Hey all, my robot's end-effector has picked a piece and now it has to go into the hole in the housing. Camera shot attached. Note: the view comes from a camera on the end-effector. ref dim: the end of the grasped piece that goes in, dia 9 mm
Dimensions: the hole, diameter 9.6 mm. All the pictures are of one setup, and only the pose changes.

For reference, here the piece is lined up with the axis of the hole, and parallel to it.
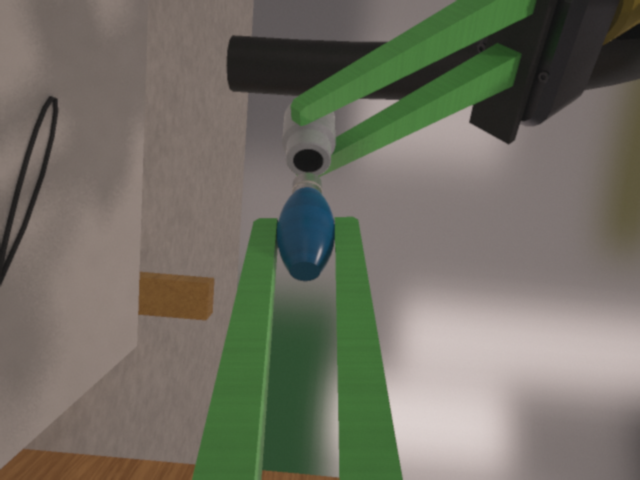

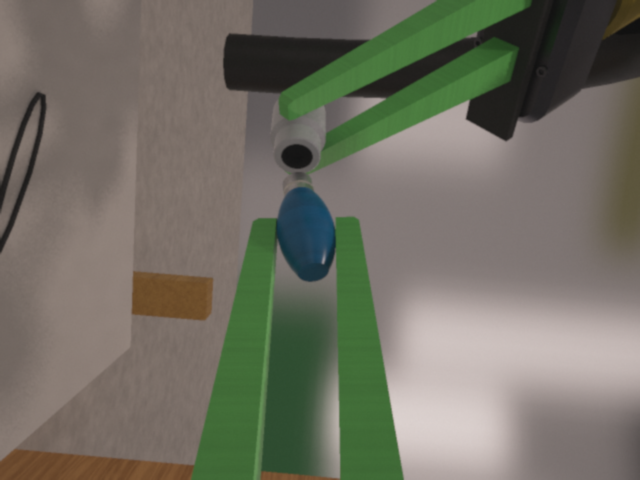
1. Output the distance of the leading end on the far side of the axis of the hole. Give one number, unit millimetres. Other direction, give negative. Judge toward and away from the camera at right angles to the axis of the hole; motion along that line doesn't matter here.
4.1
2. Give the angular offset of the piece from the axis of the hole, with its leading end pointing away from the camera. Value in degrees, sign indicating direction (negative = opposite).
-1
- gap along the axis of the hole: 7.0 mm

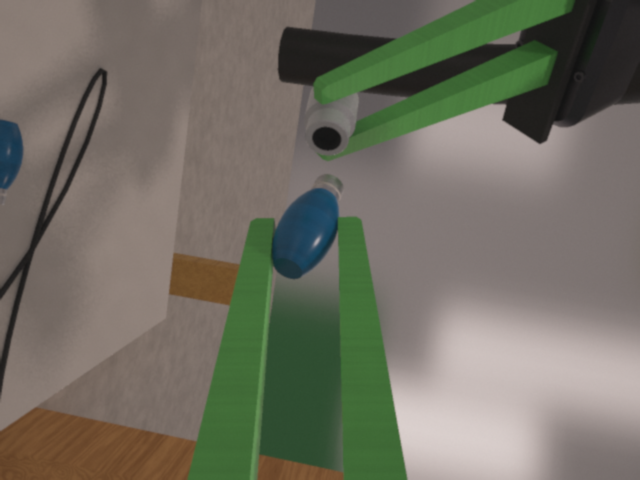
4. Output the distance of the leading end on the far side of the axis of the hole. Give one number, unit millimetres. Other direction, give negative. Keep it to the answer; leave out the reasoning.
0.7
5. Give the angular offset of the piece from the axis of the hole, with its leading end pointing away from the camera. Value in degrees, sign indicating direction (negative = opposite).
-2
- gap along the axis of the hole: 20.6 mm

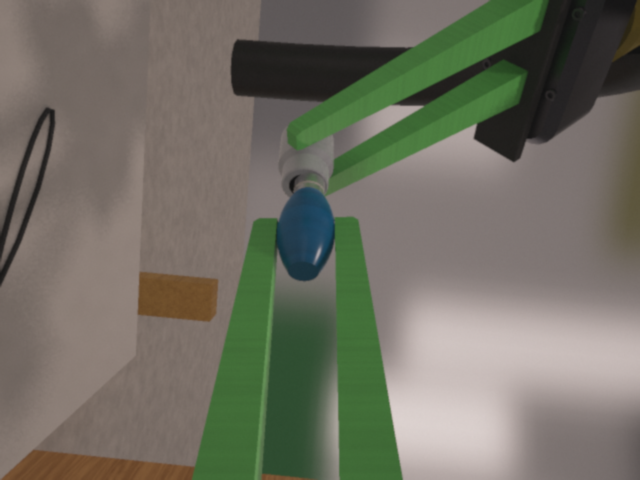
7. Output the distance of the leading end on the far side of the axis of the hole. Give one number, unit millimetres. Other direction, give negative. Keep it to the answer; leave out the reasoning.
-1.4
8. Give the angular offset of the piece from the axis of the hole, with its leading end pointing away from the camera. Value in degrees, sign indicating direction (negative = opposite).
0
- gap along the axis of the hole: 0.2 mm

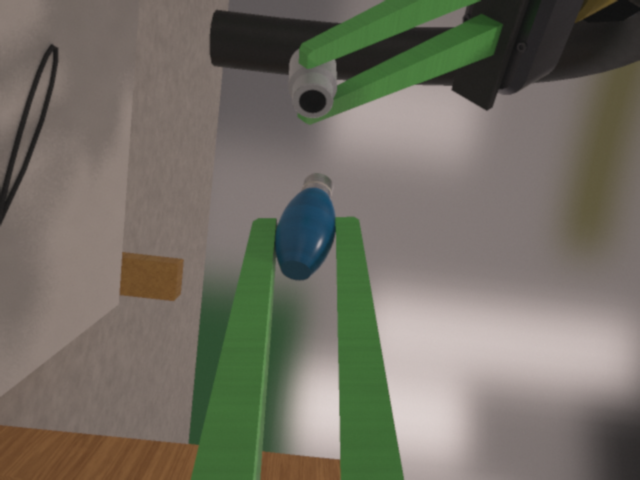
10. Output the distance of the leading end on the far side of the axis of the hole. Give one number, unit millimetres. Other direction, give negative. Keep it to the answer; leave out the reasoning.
1.8
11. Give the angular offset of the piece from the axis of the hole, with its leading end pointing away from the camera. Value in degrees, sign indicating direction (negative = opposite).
1
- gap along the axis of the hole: 39.2 mm
